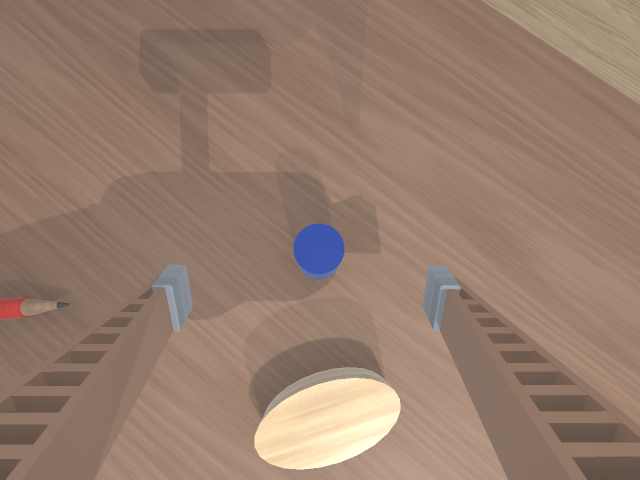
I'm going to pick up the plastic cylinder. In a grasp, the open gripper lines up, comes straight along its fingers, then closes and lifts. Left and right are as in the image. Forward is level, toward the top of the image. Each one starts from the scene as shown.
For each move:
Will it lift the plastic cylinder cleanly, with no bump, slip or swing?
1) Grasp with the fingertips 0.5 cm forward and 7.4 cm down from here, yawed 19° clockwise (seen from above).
No
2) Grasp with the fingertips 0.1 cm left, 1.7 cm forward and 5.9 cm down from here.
Yes
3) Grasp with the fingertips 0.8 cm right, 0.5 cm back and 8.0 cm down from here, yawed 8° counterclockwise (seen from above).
No
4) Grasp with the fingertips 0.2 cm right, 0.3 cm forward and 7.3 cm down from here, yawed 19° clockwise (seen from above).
No
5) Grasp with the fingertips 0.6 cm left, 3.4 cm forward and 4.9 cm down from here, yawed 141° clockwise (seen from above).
No
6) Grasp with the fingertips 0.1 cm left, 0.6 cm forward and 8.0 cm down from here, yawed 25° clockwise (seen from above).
No
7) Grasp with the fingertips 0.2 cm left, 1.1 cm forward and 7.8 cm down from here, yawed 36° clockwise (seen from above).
No
